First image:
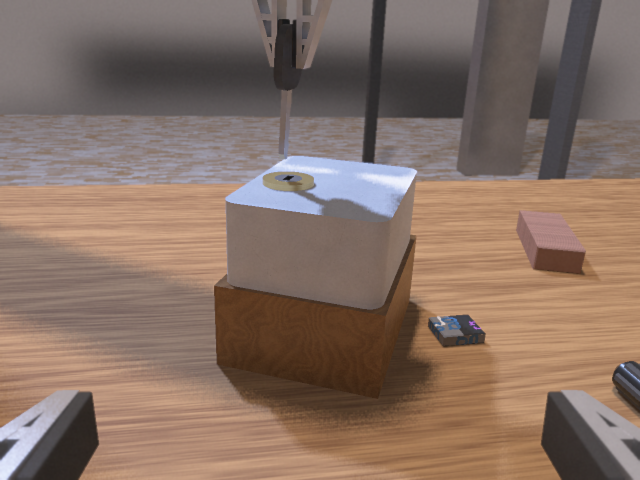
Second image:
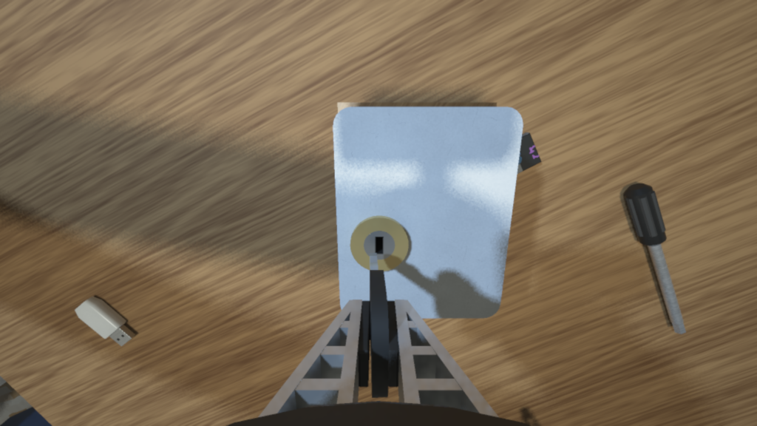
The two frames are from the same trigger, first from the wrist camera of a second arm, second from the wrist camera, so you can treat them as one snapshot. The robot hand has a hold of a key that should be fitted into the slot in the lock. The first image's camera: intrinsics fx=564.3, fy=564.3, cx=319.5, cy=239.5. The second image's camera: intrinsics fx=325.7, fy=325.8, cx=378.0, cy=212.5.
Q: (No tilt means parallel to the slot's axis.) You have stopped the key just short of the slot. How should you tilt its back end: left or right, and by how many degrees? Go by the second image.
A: Left, 2°

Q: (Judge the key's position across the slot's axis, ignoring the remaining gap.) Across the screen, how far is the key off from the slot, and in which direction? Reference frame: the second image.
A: 2.6 mm to the left

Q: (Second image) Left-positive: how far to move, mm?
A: -2.6 mm

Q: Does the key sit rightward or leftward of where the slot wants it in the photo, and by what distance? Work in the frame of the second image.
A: Leftward, 2.6 mm
